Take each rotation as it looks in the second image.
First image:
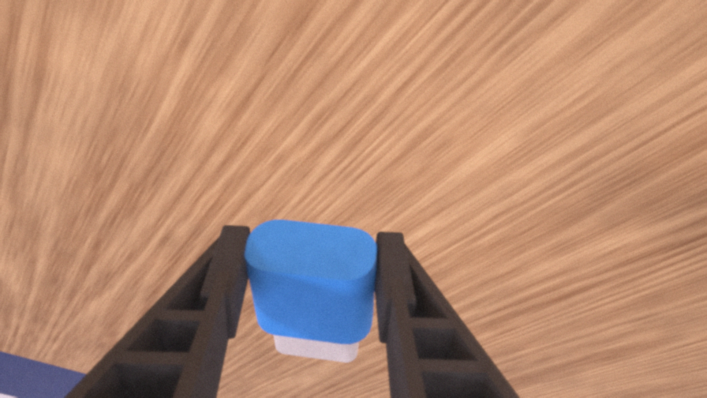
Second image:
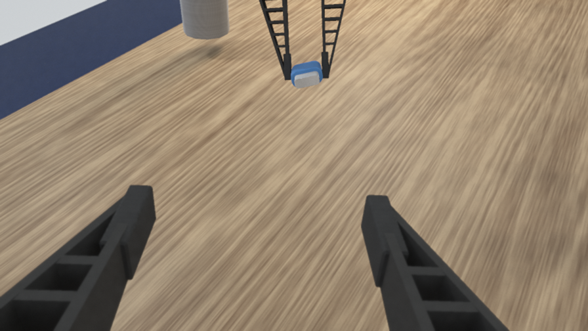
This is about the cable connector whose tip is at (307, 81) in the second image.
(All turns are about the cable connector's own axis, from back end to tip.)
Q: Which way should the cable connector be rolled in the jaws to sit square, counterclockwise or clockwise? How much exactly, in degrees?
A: 9° clockwise
